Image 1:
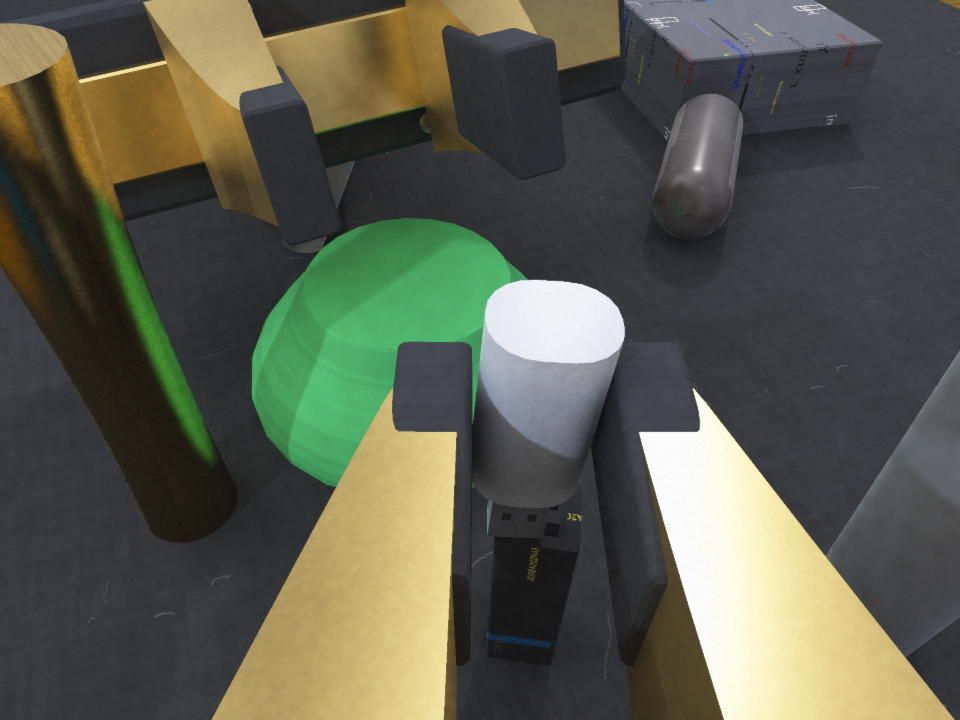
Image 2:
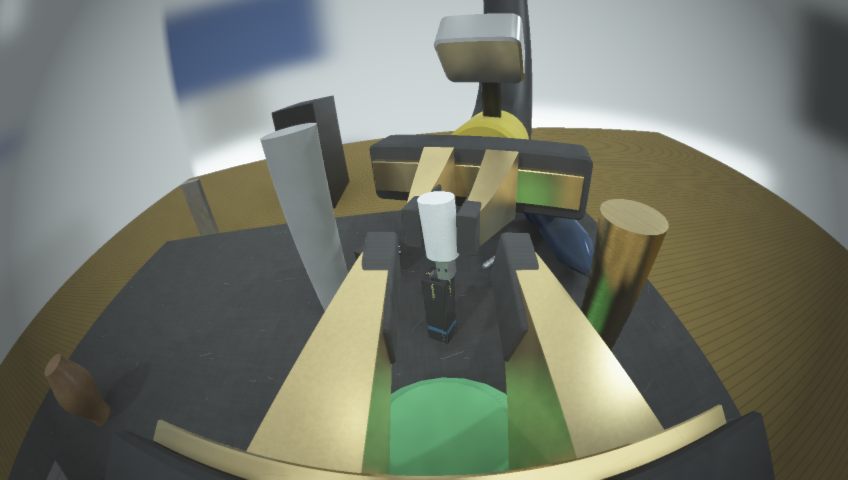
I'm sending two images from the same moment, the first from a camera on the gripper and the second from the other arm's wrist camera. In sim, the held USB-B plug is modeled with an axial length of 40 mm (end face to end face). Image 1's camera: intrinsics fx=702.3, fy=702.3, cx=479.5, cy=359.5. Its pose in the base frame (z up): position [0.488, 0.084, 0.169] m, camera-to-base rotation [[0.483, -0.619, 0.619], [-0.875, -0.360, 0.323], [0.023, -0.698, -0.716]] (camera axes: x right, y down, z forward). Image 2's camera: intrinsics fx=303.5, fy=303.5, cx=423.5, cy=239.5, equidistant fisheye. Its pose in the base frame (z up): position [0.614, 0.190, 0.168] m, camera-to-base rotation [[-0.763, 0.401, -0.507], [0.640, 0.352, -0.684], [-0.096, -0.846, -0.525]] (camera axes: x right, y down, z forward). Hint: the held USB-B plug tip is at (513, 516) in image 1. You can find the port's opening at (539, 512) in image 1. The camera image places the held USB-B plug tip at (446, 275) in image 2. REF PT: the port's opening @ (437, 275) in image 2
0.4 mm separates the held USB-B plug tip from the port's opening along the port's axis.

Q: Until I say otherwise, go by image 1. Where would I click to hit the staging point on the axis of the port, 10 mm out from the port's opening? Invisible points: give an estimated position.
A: (545, 473)
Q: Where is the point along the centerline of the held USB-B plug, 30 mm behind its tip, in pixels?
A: (542, 380)
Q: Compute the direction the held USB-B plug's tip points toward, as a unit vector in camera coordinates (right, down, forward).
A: [-0.08, 0.69, 0.72]
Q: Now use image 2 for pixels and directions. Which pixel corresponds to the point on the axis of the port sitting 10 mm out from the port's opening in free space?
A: (436, 258)
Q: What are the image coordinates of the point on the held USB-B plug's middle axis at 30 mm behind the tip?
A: (438, 218)
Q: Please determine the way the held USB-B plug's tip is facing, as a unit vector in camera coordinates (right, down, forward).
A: [0.14, 0.85, 0.50]
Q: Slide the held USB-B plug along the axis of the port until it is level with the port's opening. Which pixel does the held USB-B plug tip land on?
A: (446, 275)
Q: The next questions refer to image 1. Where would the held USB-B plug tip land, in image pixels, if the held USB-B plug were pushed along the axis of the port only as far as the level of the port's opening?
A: (513, 517)
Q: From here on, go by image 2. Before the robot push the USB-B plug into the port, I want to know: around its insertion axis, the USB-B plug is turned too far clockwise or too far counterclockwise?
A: Too far counterclockwise
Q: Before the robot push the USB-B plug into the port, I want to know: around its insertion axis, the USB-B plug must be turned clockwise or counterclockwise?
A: Clockwise
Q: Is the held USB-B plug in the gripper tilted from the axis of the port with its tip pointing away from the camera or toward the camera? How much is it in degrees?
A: toward, 1 deg
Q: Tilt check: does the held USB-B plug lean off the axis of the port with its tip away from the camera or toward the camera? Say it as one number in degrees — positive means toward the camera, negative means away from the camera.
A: +1
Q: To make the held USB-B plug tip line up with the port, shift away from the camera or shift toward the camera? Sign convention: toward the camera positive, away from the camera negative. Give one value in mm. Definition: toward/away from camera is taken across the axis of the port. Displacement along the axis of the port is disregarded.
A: -0.5
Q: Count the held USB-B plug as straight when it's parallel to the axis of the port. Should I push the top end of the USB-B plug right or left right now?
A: Right
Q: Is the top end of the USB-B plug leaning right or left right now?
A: Left
